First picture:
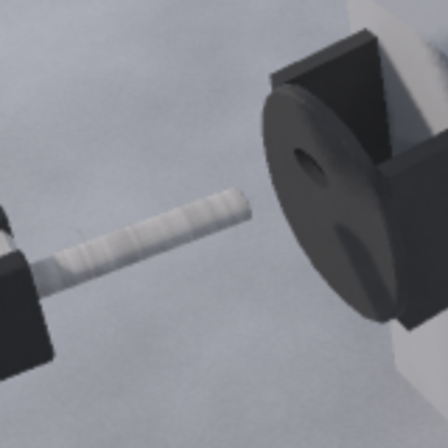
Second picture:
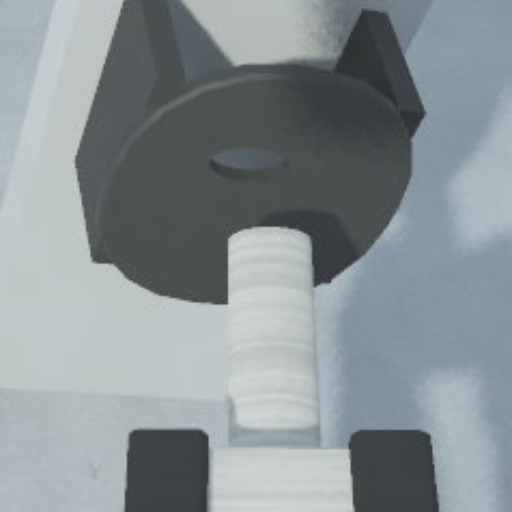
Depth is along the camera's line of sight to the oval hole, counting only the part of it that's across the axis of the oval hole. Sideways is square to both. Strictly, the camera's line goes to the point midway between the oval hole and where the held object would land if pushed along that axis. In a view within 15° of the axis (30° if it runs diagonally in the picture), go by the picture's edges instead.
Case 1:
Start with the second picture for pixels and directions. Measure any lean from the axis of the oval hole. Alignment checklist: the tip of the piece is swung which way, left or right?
right
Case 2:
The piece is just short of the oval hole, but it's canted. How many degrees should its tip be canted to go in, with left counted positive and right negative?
+10°
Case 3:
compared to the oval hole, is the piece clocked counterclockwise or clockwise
counterclockwise
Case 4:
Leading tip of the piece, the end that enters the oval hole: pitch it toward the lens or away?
Toward the lens
